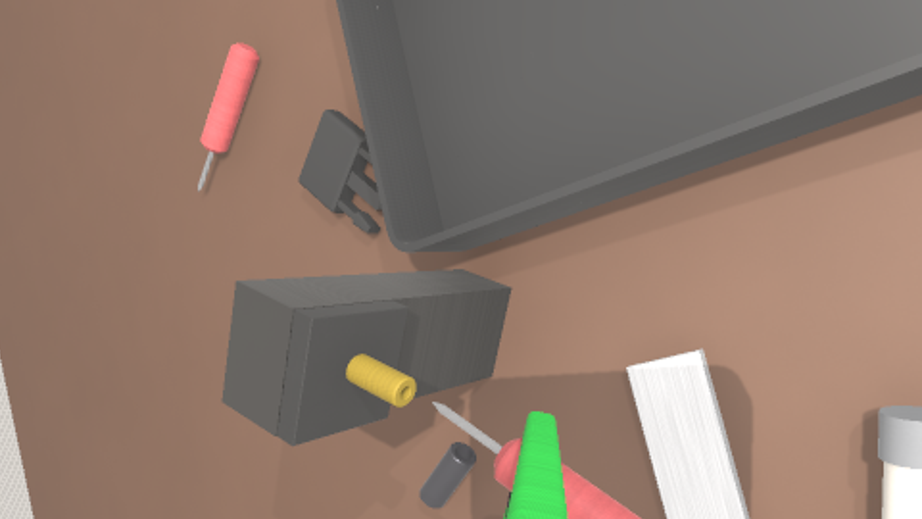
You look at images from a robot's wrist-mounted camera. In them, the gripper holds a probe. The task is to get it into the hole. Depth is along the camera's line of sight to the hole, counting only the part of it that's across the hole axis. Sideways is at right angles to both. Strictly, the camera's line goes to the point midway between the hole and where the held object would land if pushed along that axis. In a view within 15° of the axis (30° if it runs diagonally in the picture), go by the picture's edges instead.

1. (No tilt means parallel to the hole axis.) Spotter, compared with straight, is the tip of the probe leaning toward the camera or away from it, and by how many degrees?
Toward the camera, 8°
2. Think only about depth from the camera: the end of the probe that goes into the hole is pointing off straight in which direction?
Toward the camera
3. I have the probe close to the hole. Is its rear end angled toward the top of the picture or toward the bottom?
Bottom
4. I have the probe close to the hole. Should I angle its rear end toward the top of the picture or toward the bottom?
Top
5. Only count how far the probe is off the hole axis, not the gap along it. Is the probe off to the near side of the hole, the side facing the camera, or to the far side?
far
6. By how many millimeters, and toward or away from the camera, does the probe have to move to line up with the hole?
1.9 mm toward the camera.
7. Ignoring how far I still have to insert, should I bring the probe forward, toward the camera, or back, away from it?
I should bring it forward.
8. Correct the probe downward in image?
Yes
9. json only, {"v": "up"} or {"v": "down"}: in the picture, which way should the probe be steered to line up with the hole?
{"v": "down"}
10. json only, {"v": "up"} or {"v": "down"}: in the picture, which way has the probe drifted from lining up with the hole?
{"v": "up"}
